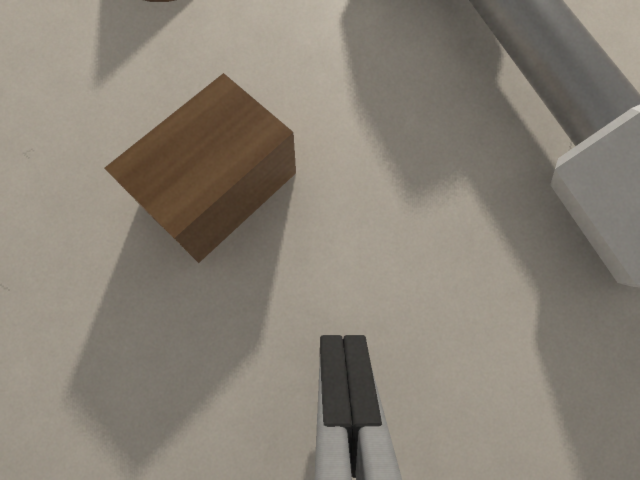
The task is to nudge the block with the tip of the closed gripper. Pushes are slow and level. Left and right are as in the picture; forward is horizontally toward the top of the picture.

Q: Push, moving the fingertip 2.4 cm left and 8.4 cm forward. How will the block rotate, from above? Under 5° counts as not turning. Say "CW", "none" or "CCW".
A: CCW

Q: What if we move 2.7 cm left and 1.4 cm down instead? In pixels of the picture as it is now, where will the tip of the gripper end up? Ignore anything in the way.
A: (258, 360)

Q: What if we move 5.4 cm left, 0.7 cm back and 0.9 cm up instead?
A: (152, 383)

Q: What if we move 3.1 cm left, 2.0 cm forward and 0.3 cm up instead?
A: (243, 292)

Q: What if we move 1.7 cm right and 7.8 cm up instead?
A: (511, 331)

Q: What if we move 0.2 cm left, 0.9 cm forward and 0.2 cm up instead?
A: (336, 327)

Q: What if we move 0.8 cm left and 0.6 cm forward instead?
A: (316, 337)

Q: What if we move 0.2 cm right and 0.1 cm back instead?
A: (347, 362)
